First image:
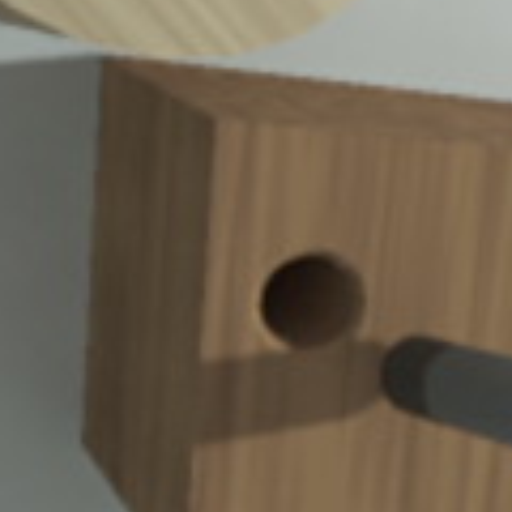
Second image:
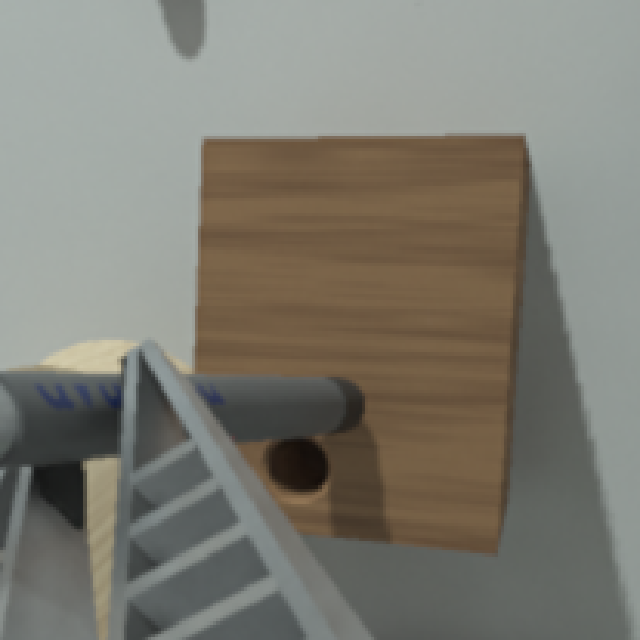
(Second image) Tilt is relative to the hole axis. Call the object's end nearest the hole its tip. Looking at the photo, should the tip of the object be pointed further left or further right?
It should be pointed further left.

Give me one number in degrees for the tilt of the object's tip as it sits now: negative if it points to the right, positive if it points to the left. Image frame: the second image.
-9°

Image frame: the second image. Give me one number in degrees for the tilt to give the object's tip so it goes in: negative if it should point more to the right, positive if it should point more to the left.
+9°

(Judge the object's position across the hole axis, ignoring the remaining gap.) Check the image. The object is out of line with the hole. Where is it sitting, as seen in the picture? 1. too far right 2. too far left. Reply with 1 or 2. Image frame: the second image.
1

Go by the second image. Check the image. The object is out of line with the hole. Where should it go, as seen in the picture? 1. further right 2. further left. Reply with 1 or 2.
2

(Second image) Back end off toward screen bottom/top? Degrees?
Toward screen top, 5°

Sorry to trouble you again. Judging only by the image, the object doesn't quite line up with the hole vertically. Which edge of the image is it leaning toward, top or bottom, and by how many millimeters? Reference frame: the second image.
Top, 11.5 mm
